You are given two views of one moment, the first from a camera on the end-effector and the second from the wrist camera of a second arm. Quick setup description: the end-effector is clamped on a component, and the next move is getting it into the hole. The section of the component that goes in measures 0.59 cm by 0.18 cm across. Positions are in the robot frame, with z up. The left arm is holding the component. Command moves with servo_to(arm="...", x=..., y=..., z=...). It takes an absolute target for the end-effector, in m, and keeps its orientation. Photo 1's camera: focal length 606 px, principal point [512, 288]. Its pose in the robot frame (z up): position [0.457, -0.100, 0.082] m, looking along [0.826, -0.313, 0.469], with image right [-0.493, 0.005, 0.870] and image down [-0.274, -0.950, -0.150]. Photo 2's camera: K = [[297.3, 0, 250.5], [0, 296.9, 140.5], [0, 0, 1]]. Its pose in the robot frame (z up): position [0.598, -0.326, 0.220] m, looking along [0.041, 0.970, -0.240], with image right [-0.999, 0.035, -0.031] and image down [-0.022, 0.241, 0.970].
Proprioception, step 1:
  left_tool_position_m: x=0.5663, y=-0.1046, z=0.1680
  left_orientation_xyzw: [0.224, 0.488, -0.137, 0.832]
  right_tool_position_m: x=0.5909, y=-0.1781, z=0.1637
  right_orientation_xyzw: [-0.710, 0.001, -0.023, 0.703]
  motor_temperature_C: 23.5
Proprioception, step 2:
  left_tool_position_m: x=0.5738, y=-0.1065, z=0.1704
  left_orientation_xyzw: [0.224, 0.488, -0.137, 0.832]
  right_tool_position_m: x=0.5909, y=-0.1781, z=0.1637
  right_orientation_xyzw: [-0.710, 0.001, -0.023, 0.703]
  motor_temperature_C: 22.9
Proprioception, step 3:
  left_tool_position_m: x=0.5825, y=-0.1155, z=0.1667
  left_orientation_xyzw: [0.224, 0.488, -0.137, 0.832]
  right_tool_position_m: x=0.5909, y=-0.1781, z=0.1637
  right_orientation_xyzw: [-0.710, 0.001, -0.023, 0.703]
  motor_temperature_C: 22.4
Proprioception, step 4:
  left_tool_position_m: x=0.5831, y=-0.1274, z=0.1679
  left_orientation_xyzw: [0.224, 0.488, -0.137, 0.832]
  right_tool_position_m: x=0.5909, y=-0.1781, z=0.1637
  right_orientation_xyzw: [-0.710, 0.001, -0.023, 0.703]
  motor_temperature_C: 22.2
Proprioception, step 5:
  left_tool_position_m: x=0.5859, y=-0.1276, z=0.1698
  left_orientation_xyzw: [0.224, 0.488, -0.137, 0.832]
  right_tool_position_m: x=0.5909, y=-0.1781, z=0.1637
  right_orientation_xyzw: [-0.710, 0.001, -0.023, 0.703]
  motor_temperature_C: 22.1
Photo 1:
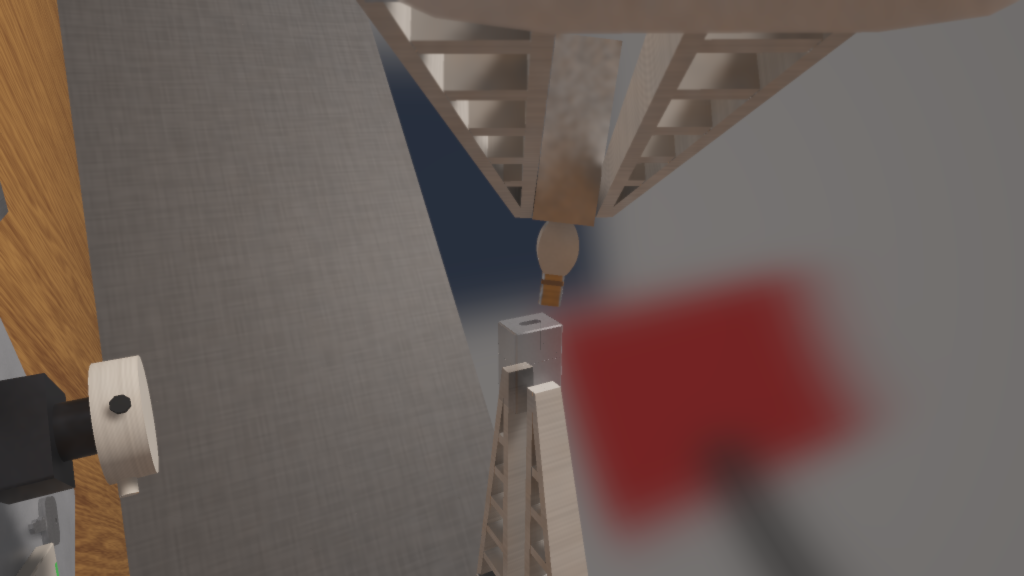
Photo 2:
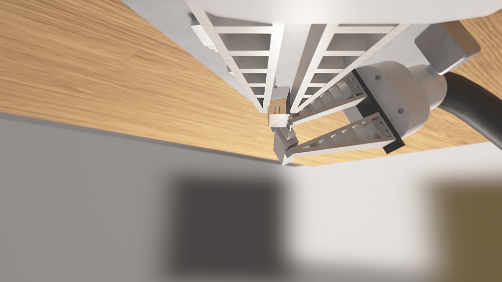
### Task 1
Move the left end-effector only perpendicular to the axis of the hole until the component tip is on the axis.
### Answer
servo_to(arm="left", x=0.5939, y=-0.1276, z=0.1687)
